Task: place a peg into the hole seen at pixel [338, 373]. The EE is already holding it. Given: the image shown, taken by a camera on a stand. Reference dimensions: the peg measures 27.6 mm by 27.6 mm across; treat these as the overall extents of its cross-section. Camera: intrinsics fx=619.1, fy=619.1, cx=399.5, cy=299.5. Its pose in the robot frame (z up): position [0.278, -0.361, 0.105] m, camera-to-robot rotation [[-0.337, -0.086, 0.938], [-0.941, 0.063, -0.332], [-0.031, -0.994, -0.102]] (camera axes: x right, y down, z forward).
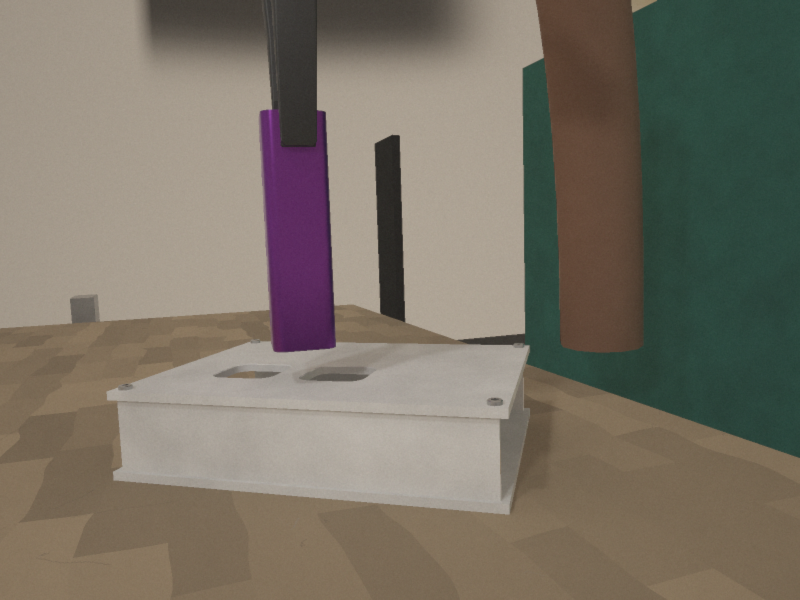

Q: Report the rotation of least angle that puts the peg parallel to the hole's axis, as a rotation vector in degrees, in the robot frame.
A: [0, 1, 0]
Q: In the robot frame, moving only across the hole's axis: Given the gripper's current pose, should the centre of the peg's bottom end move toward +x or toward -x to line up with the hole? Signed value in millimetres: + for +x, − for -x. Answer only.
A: 8
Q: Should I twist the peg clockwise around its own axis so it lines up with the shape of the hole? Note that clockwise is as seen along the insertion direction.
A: yes
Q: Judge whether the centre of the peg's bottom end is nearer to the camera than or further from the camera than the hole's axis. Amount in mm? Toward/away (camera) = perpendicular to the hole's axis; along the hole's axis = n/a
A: 12 mm nearer
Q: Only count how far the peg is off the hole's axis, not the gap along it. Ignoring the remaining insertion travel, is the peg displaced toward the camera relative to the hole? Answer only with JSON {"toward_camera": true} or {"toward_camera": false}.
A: {"toward_camera": true}
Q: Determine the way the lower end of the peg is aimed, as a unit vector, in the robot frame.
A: [0.02, -0.01, -1.00]
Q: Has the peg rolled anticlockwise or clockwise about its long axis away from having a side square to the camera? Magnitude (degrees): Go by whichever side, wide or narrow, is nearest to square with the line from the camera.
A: 5° anticlockwise
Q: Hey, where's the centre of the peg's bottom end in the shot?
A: (303, 344)
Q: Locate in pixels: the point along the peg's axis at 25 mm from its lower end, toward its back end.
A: (300, 290)
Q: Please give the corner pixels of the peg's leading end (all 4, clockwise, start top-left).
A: (270, 341), (328, 337), (337, 348), (274, 353)
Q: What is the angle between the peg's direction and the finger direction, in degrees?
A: 3
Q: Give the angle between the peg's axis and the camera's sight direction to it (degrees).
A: 79
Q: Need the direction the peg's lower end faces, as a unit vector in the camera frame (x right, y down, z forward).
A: [0.03, 0.99, 0.13]
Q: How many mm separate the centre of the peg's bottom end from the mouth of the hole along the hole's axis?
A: 17 mm
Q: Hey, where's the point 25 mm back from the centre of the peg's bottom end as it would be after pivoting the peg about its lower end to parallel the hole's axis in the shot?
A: (300, 290)
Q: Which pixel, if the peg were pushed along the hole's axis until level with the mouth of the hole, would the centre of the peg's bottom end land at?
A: (304, 380)
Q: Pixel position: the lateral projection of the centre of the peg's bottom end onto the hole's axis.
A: (337, 338)
